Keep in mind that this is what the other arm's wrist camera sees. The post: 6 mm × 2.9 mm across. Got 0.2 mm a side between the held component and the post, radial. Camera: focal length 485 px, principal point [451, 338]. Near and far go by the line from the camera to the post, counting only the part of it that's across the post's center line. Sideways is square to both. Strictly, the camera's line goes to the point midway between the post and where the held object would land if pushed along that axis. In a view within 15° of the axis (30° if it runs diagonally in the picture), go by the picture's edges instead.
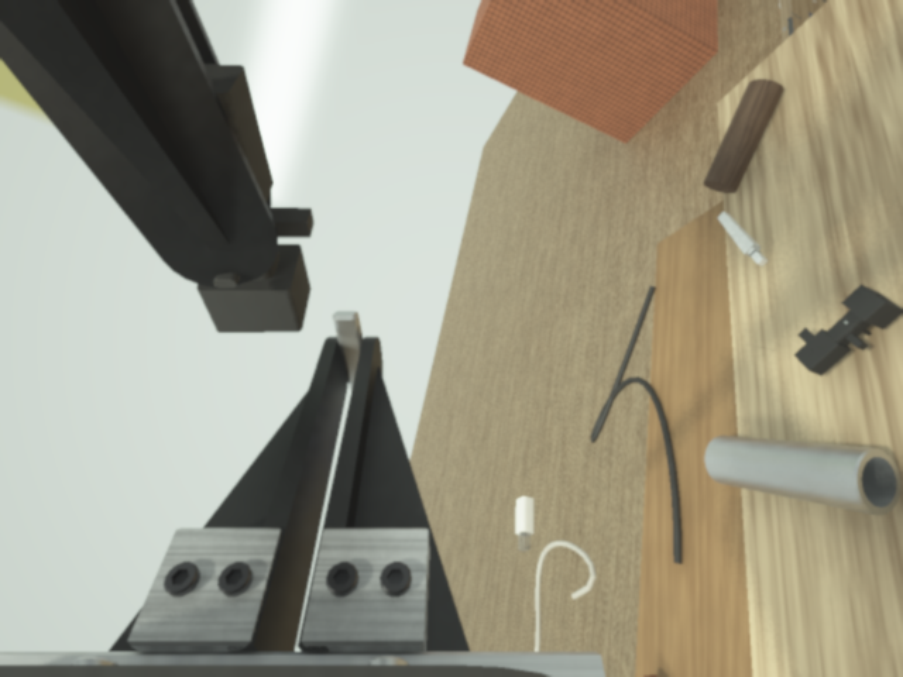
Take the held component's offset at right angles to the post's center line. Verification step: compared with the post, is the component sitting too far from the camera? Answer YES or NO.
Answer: NO
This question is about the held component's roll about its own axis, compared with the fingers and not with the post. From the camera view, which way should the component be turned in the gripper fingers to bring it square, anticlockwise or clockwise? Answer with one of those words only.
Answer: anticlockwise
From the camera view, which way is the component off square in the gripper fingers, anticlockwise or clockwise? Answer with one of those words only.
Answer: clockwise
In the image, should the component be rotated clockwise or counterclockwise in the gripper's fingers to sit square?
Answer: counterclockwise
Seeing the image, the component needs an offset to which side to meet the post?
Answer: The right
